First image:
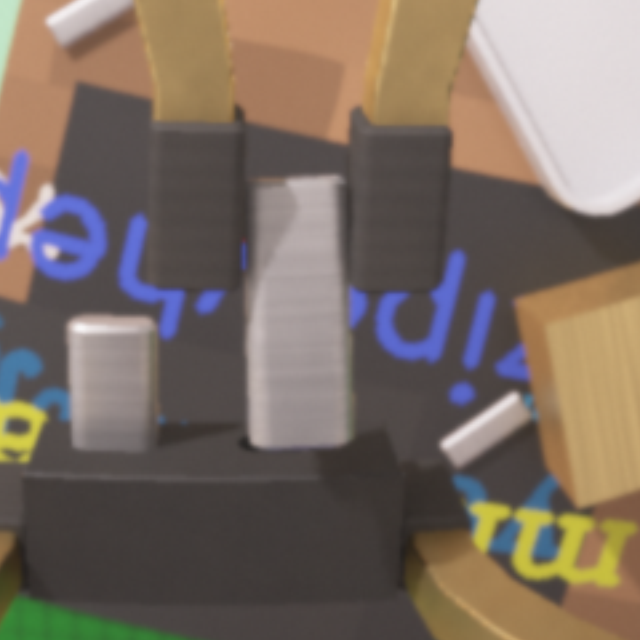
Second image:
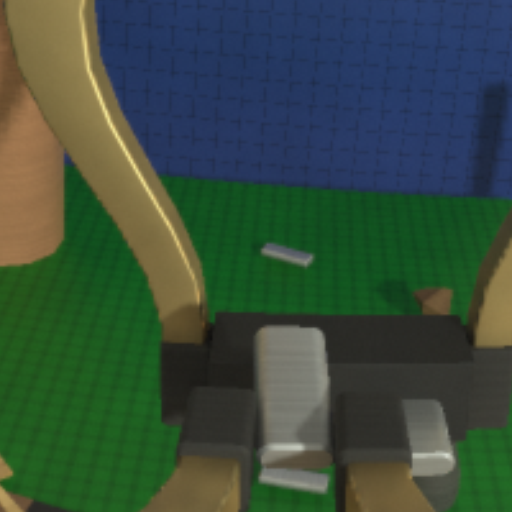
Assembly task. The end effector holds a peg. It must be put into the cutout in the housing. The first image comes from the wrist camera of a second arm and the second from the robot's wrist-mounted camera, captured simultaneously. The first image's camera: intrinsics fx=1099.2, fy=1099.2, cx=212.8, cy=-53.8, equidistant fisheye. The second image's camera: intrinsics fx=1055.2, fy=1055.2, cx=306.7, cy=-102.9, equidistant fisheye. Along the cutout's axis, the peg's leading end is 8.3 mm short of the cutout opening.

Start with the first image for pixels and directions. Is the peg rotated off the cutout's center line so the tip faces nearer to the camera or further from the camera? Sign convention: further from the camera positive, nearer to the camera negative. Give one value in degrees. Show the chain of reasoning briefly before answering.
Tip at (302, 443)
20 mm back along its center line: (295, 231)
If it were straight, that would be at (306, 236)
The difference has a component of 7.0 px further from the camera
At about 2.76 px/mm, that's 7.0 / 2.76 = 2.5 mm
Its rear end leans asin(2.5 / 20) = 7° that way, so its tip points nearer to the camera
Answer: -7

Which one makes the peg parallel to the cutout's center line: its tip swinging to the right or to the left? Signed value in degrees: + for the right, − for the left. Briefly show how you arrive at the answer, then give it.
Tip at (302, 443)
20 mm back along its center line: (295, 231)
If it were straight, that would be at (306, 236)
The difference has a component of 10.2 px to the left
At about 11.34 px/mm, that's 10.2 / 11.34 = 0.9 mm
Its rear end leans asin(0.9 / 20) = 3° that way, so its tip points to the right
Answer: -3

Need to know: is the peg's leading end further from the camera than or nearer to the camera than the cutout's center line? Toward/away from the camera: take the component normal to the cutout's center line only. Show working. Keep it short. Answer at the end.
The first image: tip at (302, 443), cutout at (282, 442)
The second image: tip at (289, 336), cutout at (290, 411)
Let g be the gap along the axis, d the offset away from the first image's camera, and s the offset to the right in the first image
s ≈ 1.9 mm
In the first image it looks -0.1 mm out along the axis: 0.91 g + 0.42 d = -0.1
In the second image it looks -10.4 mm out along the axis: 0.55 g + 0.83 d - 0.09 s = -10.4
Solving: g = 8.0 mm, d = -17.6 mm
Answer: Nearer
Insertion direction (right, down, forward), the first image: [0.00, 1.00, -0.01]
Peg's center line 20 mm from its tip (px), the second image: (295, 433)
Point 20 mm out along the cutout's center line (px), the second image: (290, 490)
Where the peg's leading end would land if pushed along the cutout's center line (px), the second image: (289, 308)
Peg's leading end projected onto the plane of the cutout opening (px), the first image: (299, 520)

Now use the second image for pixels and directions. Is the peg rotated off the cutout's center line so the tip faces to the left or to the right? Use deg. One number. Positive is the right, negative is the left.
-2

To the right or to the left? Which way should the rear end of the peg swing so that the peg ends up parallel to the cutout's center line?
Left
